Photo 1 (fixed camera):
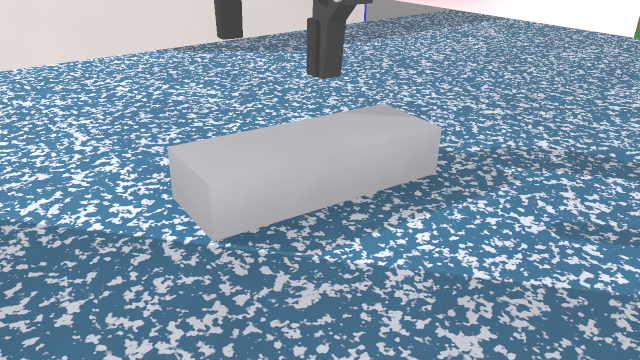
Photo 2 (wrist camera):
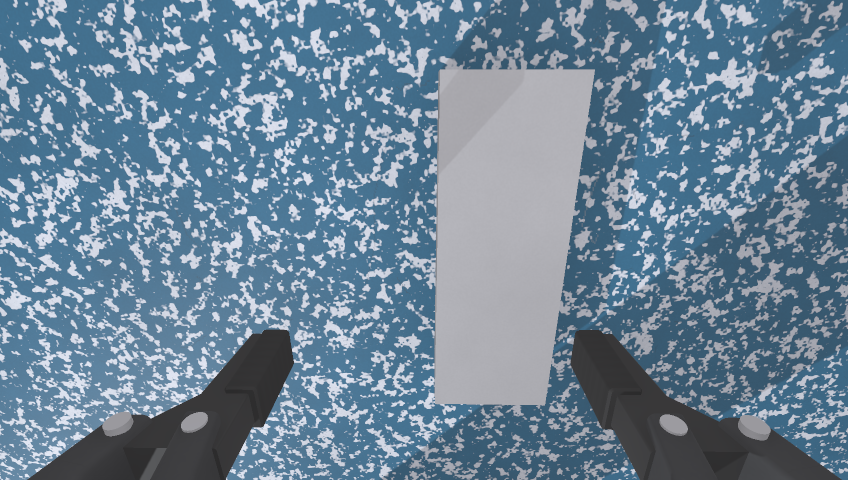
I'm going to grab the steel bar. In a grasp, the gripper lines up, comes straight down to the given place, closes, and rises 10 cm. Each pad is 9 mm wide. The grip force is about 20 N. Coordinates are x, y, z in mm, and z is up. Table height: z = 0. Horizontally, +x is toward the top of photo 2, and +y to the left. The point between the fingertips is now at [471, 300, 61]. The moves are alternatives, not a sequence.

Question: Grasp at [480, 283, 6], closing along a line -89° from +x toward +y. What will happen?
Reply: It's held firmly, and lifts cleanly.

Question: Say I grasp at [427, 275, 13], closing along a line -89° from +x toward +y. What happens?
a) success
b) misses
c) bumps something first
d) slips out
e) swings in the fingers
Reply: e

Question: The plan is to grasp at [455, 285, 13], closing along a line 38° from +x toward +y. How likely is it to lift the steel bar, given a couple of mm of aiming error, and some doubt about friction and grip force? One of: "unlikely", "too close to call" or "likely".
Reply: unlikely

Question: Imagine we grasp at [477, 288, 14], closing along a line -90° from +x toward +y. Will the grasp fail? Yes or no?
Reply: No

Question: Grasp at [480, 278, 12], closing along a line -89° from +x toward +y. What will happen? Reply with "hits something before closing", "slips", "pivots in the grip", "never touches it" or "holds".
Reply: holds

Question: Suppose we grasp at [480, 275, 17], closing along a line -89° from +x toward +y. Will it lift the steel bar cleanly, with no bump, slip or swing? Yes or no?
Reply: Yes
